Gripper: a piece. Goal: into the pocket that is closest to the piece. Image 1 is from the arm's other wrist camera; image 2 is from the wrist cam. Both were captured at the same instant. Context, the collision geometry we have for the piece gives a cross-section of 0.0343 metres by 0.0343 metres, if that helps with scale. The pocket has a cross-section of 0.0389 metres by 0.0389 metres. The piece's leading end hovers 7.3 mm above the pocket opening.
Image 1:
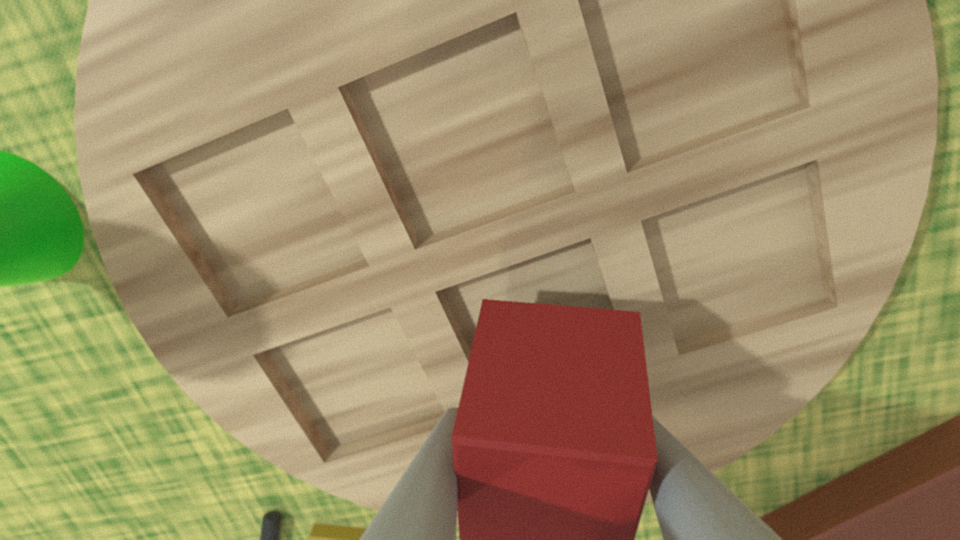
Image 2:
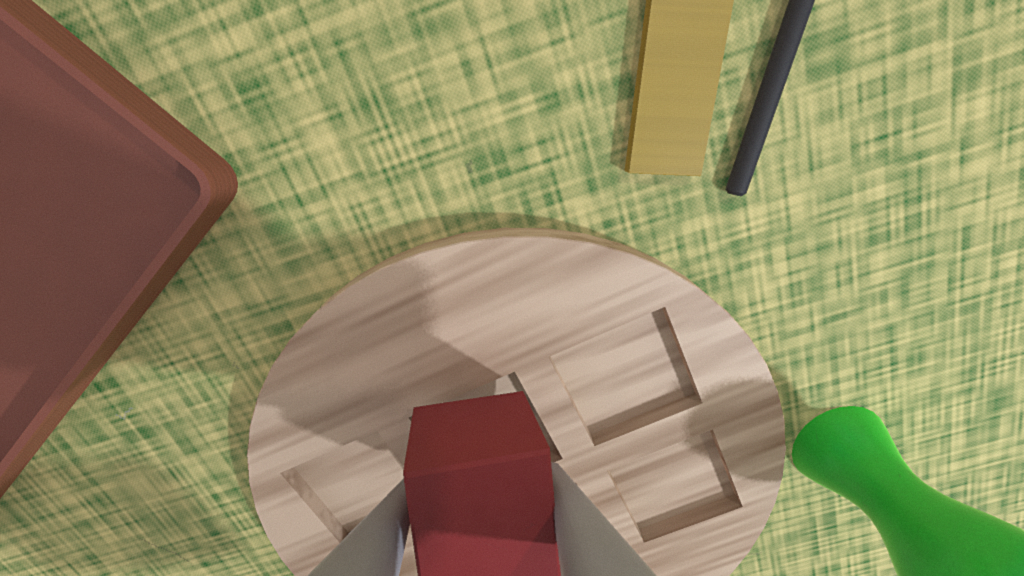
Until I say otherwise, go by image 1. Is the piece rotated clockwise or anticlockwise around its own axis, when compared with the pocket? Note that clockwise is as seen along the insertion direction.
clockwise
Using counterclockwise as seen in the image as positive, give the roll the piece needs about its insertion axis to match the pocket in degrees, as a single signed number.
21
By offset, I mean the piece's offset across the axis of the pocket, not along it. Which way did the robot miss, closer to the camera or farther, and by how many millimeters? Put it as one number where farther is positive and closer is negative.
+3 mm
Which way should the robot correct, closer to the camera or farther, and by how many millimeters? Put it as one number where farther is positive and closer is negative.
-3 mm
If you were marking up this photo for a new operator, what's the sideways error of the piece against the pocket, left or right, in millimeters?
Right, 3 mm
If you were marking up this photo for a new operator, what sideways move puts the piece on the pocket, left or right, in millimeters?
Left, 3 mm
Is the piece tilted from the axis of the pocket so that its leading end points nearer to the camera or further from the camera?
nearer
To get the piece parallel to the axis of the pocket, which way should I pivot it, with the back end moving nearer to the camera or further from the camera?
nearer
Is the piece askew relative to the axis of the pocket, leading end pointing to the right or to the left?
right
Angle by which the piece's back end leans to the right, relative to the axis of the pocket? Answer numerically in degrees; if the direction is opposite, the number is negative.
-10
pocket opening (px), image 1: (537, 331)
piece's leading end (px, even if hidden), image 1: (555, 357)
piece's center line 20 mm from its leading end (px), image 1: (551, 425)
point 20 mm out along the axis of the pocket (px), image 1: (545, 380)
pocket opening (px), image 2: (487, 438)
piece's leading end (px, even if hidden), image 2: (474, 448)
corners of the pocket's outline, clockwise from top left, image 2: (408, 417), (514, 371), (563, 458), (463, 498)
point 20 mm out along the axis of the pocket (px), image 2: (486, 483)
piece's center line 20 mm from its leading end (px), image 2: (479, 483)
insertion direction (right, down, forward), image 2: [-0.03, -0.35, 0.94]
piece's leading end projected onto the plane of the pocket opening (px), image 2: (475, 433)
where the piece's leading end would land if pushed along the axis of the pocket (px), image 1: (551, 340)
